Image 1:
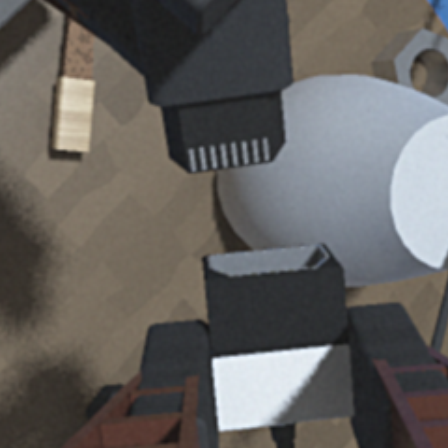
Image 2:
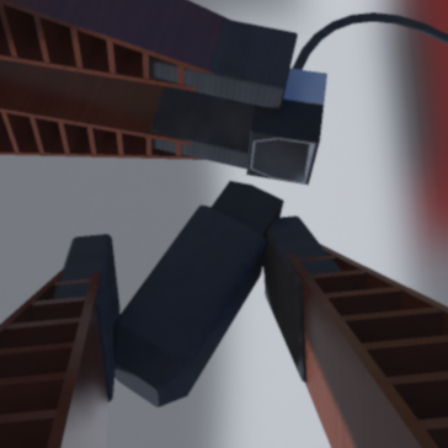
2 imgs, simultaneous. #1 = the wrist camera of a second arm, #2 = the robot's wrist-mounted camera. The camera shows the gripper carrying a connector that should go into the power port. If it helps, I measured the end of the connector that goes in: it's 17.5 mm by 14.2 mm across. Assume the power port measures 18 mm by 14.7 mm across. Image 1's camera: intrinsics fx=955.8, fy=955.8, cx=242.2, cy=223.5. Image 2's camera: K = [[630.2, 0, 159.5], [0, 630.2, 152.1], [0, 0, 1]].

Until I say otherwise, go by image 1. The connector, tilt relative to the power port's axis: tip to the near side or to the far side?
Far side
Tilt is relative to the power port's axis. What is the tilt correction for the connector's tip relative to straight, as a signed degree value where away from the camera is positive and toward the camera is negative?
-20°
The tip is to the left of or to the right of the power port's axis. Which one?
Left
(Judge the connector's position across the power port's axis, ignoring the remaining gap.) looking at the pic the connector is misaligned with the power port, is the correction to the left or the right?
to the right
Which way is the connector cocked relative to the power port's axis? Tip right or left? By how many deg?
Right, 2°
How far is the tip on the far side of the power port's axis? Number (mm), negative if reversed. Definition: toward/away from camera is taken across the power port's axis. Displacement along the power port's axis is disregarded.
-5
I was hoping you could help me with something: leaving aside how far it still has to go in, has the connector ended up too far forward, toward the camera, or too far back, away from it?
forward
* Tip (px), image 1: (227, 147)
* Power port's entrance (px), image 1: (268, 260)
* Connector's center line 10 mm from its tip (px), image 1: (218, 85)
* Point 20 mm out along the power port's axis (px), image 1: (258, 134)
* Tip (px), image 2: (254, 206)
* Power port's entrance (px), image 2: (280, 159)
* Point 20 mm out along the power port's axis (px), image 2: (271, 224)
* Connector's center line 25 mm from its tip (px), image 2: (201, 285)
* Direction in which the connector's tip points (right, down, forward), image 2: [0.55, -0.67, 0.50]
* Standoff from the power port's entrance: 19 mm
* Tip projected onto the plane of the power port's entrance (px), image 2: (264, 145)
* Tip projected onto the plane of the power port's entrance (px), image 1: (238, 270)
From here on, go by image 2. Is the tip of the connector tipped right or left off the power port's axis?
Right
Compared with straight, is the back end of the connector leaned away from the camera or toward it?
Toward the camera
